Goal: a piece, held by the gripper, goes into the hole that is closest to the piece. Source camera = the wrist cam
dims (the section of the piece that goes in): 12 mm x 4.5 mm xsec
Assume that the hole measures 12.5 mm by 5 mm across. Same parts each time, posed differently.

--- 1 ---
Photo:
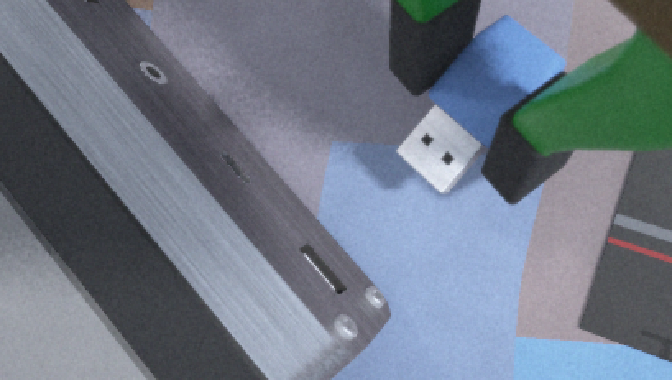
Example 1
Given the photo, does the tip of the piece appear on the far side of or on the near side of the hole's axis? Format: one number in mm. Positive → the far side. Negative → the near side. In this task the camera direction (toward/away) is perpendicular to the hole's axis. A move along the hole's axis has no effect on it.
-4.3

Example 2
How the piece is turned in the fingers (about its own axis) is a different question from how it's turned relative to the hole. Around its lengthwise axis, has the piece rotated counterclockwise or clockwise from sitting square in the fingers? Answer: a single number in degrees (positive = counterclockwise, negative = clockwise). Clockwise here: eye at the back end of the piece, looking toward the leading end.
2

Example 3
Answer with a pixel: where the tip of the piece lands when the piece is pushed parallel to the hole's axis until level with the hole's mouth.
(315, 274)

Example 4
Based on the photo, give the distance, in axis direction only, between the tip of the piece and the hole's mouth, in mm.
30.2 mm

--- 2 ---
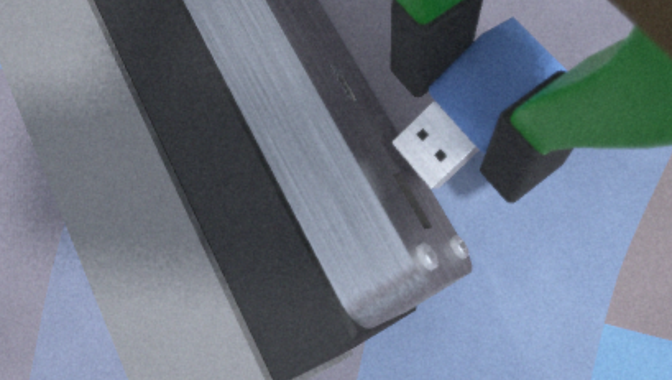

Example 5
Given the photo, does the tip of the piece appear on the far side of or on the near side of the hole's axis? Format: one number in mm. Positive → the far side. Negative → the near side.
-1.2

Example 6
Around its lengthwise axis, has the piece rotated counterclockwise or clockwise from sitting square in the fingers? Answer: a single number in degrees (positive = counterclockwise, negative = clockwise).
0

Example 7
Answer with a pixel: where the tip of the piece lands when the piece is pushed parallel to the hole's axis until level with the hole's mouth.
(395, 179)

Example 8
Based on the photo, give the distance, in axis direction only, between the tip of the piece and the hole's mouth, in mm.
4.7 mm

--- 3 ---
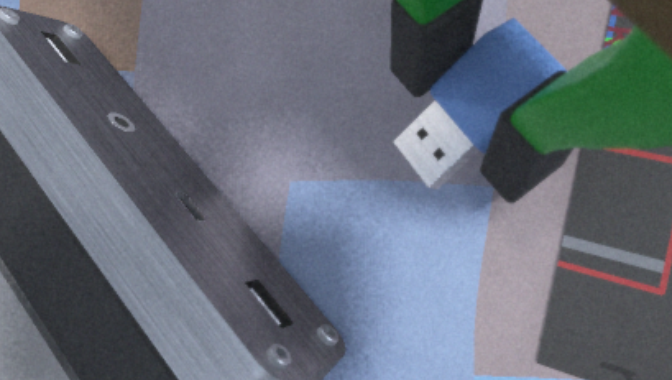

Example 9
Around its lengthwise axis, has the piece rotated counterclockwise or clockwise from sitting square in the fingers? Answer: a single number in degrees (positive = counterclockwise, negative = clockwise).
-8

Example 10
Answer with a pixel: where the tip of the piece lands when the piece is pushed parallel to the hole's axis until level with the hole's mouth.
(286, 316)

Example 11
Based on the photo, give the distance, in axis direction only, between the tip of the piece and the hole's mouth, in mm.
41.8 mm

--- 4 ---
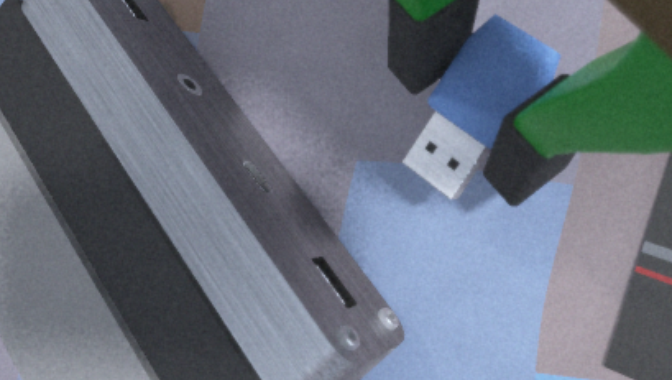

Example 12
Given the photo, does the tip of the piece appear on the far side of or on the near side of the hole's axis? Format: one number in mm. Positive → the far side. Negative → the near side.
-1.5

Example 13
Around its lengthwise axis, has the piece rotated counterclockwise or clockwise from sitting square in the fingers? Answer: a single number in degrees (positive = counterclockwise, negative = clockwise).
0

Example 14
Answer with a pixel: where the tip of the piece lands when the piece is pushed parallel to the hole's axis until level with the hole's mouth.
(326, 278)

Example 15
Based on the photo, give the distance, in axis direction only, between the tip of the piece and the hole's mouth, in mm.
29.3 mm

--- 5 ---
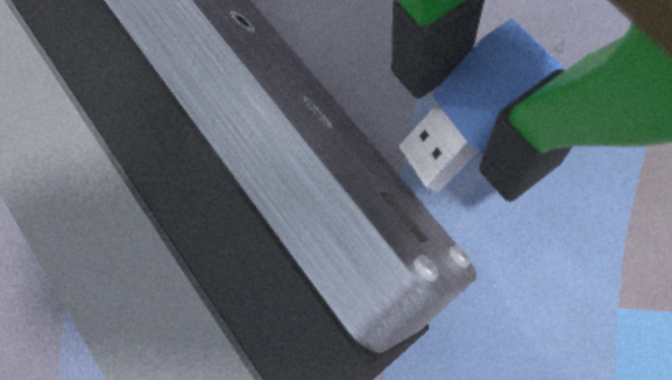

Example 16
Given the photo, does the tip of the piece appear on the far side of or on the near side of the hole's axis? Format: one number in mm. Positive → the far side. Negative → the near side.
1.7

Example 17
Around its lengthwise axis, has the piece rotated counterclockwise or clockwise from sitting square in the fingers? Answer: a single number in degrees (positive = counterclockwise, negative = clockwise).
-25

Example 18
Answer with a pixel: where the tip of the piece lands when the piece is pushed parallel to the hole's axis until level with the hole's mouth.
(389, 197)

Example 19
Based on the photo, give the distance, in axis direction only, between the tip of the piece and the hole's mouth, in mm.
8.1 mm

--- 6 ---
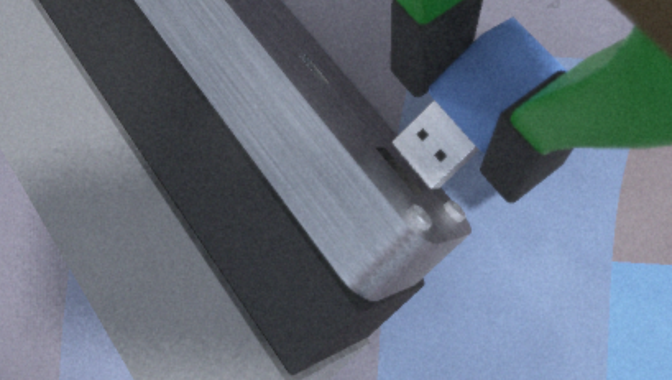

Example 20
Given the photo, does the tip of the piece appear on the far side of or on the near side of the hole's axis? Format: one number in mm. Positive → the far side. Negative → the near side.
-0.4

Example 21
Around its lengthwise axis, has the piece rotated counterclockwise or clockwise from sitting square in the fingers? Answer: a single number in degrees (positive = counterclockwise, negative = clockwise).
0

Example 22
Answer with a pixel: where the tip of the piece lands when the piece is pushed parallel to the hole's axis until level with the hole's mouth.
(404, 176)

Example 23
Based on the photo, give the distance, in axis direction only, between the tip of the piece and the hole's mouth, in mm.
3.0 mm

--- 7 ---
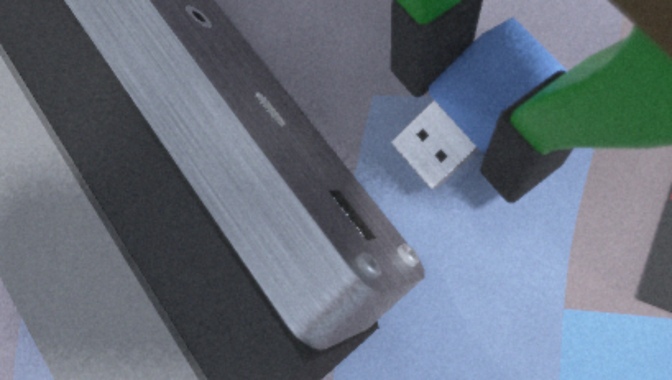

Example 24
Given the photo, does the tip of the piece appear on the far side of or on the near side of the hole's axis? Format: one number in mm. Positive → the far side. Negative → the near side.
3.5

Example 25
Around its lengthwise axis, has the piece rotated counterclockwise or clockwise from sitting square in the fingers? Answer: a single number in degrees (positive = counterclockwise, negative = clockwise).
4

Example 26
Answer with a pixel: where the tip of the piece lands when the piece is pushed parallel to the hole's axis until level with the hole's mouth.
(362, 215)

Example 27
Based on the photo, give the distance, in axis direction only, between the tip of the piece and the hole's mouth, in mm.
14.7 mm

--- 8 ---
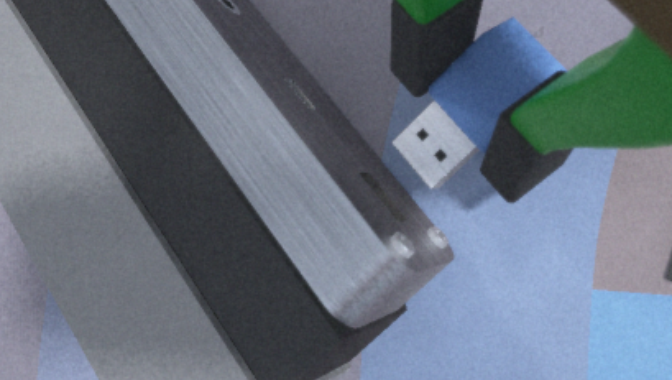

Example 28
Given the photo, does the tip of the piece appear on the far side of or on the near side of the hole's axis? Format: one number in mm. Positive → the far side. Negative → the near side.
0.0

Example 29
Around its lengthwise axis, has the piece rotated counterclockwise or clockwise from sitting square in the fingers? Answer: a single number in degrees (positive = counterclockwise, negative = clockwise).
0

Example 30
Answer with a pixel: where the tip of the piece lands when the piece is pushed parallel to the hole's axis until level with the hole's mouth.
(383, 196)

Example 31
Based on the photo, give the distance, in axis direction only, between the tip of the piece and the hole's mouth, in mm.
8.8 mm
